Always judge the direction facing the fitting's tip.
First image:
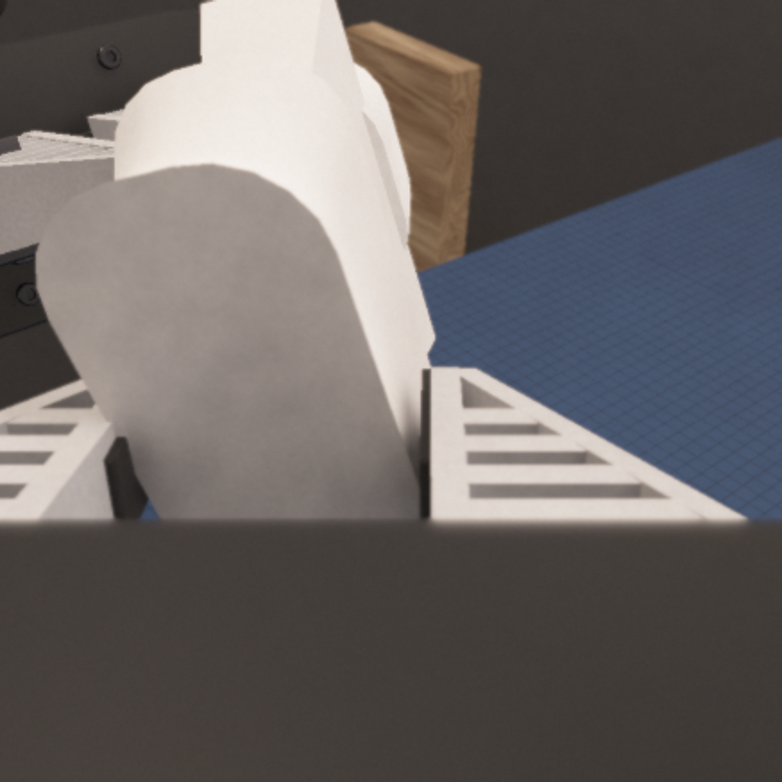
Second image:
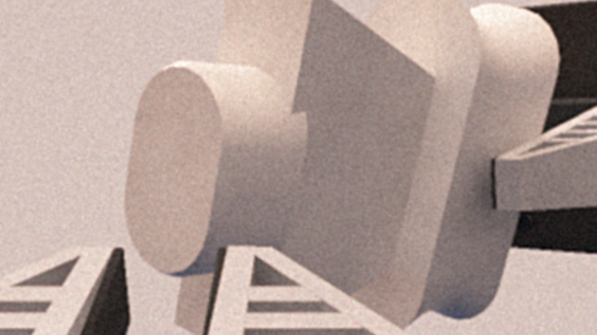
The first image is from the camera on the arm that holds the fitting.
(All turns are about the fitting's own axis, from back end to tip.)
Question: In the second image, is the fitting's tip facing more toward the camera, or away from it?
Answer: toward
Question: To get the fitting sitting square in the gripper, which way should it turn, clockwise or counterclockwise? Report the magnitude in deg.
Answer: counterclockwise, 14°
